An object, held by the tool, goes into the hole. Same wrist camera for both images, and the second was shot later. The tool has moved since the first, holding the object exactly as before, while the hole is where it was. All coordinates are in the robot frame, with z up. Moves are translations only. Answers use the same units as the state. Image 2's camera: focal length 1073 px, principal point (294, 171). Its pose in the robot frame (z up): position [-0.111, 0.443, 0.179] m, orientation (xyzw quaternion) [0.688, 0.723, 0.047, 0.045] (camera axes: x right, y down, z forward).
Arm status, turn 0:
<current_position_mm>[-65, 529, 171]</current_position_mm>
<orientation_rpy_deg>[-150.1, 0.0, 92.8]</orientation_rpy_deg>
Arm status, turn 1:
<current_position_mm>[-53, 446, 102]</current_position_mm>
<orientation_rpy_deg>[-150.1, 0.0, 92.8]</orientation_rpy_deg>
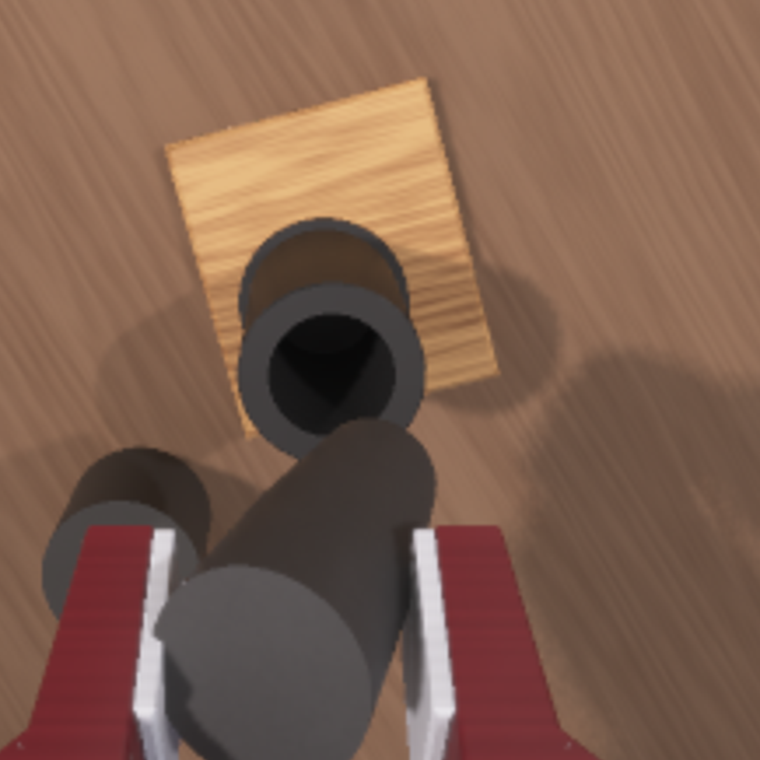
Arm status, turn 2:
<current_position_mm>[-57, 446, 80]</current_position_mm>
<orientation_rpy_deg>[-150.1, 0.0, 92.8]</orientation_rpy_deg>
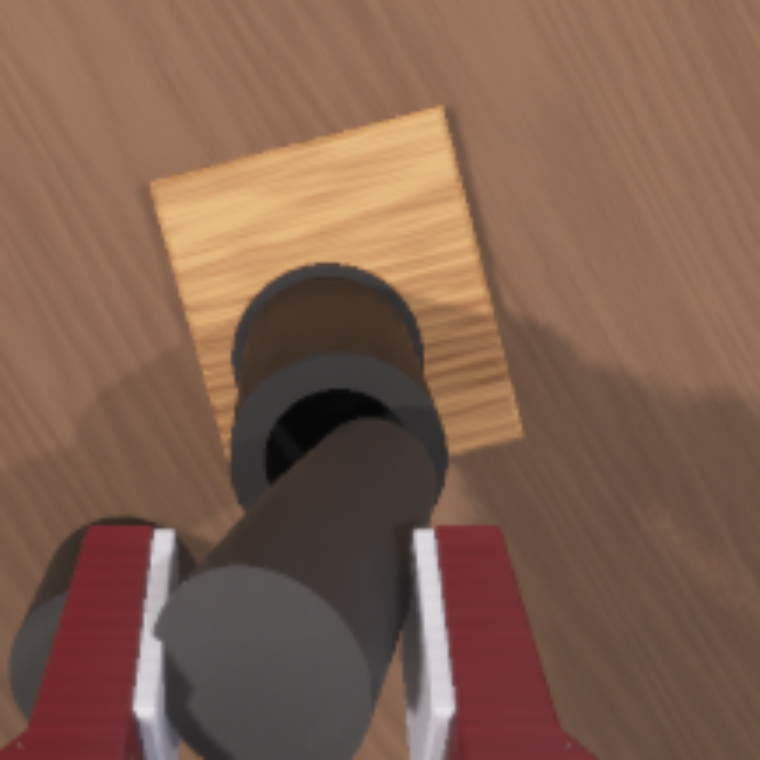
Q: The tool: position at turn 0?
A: [-65, 529, 171]
